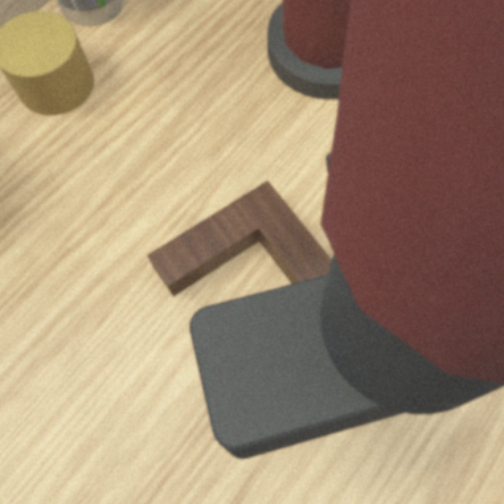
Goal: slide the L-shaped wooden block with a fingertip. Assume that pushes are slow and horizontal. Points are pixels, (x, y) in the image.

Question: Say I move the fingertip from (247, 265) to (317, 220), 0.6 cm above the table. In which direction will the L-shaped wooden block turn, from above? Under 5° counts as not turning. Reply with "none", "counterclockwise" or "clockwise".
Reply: none
